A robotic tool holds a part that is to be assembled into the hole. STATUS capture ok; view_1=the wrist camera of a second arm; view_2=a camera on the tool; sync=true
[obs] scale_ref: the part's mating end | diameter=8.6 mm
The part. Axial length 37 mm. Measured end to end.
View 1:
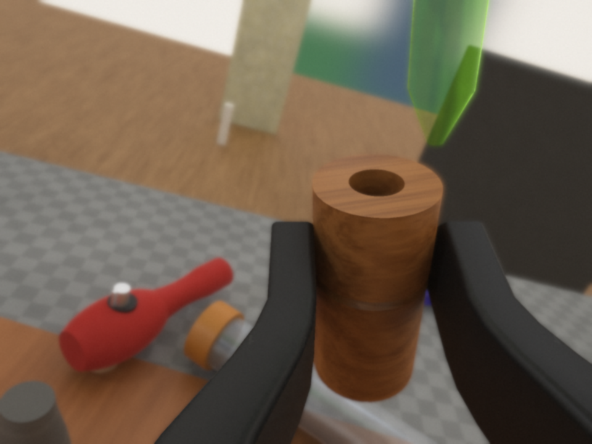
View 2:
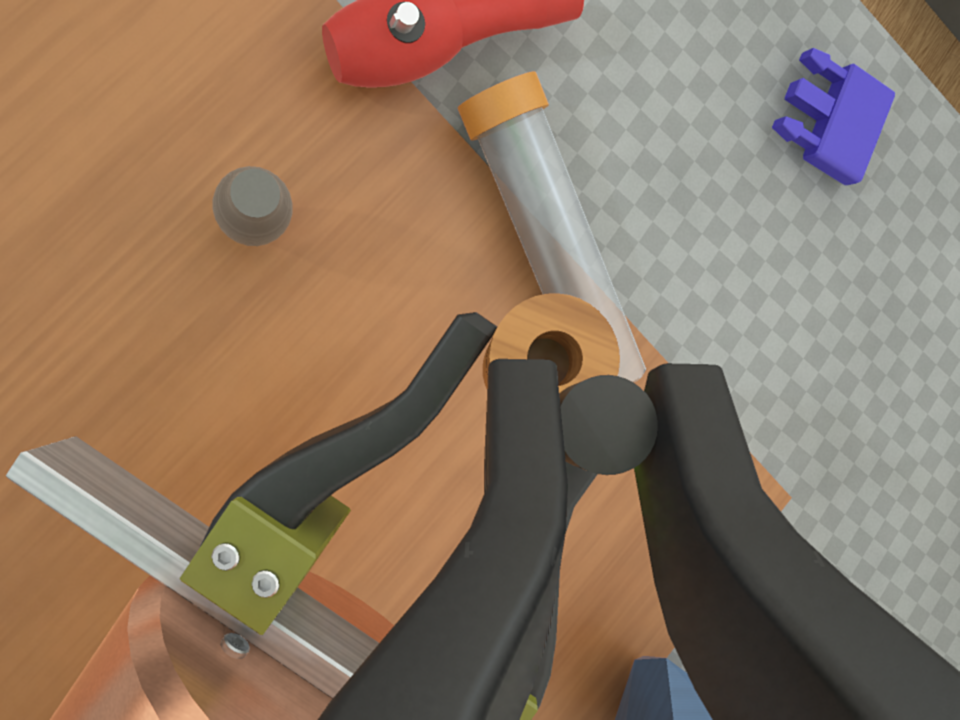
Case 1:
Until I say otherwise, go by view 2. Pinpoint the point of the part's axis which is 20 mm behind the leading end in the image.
(584, 424)
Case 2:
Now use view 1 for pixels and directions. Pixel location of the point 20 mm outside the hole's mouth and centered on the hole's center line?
(385, 59)
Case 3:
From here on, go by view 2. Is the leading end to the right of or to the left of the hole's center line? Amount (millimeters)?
right, 0.1 mm
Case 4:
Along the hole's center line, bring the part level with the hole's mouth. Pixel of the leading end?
(556, 423)
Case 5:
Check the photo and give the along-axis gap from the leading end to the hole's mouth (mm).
10.9 mm
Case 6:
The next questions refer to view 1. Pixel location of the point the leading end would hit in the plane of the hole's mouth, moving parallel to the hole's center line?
(425, 209)
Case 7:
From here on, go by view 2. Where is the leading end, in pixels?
(564, 425)
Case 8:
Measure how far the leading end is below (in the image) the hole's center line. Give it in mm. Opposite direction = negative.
+10.6
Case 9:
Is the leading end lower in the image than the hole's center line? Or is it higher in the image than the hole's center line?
lower
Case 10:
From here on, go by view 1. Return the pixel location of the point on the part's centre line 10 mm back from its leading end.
(443, 69)
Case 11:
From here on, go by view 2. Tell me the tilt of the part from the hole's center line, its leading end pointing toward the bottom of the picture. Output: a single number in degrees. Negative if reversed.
+2
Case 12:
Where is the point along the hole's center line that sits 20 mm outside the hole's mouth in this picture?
(572, 350)
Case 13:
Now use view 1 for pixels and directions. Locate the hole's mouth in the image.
(376, 182)
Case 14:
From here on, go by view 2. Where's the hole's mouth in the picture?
(554, 358)
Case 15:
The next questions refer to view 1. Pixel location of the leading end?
(435, 143)
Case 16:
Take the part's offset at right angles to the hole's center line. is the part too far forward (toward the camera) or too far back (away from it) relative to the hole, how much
too far forward, 7.0 mm
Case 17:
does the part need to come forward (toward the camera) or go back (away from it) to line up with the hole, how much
back, 7.0 mm
